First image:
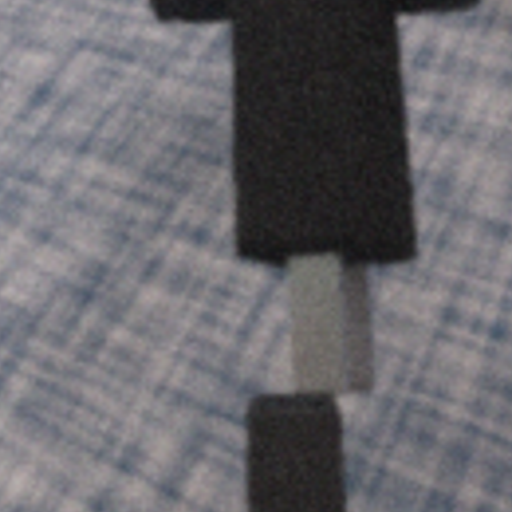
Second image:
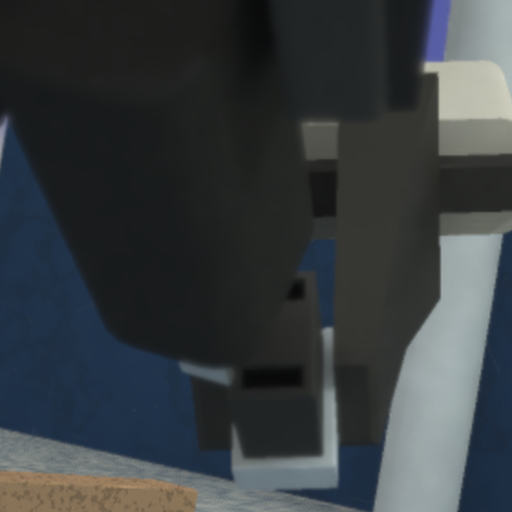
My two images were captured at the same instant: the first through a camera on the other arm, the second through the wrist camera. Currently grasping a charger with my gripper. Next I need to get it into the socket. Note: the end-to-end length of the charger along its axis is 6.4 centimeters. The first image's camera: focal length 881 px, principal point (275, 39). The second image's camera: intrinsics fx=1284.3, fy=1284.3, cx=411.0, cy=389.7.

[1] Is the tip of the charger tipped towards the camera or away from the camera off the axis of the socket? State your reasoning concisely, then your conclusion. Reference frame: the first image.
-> Tip at (337, 393)
50 mm back along its center line: (317, 14)
If it were straight, that would be at (317, 6)
The difference has a component of 7.4 px away from the camera
At about 2.29 px/mm, that's 7.4 / 2.29 = 3.2 mm
Its tail end leans asin(3.2 / 50) = 4° that way, so its tip points towards the camera
Final answer: Towards
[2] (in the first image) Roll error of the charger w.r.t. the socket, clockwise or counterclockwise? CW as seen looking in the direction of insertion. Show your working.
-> Across its tip, its midline runs from (313, 394) to (362, 392)
Matched to the socket, that would run from (311, 394) to (363, 392)
So it's rolled about 20° clockwise
Final answer: Clockwise
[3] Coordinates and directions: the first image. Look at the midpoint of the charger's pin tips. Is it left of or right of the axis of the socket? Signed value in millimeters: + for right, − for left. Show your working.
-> Tip at (337, 393), socket at (292, 400)
Gap along the axis ≈ 0.6 mm
Pushed straight in, it lands at (337, 398)
Its miss has a component of 45.2 px right
Scale that way ≈ 8.21 px/mm
Offset = 45.2 / 8.21 = 5.5 mm
Final answer: 5.5
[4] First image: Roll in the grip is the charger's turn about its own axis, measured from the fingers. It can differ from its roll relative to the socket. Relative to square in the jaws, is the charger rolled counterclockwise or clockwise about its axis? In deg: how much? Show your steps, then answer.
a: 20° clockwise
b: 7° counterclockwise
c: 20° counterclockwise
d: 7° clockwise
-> Across its tip, its midline runs from (313, 394) to (362, 392)
Square in the fingers, that would run from (311, 394) to (363, 392)
So it's rolled about 20° clockwise
Final answer: a
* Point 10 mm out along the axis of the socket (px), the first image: (289, 314)
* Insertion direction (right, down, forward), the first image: [0.04, 0.96, -0.29]
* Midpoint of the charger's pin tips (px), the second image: (227, 331)
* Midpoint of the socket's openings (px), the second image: (272, 332)
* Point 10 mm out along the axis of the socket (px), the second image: (264, 288)
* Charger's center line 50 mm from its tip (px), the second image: (154, 72)
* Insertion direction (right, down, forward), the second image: [0.00, 0.48, 0.88]
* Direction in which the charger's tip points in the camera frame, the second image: [0.00, 0.42, 0.91]
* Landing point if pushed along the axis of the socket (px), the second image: (228, 333)
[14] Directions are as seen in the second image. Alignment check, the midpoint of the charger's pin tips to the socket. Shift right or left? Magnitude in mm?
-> Right, 5.4 mm
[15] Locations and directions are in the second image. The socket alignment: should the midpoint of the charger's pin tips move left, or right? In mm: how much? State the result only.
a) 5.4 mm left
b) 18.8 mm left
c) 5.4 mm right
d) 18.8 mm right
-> c
